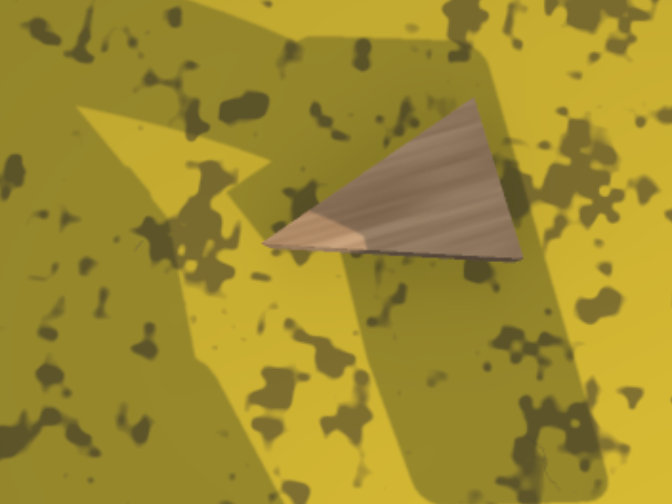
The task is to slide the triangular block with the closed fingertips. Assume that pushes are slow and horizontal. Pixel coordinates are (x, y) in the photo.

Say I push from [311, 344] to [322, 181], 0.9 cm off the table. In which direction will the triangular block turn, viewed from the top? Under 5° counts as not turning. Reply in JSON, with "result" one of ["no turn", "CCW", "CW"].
{"result": "CW"}
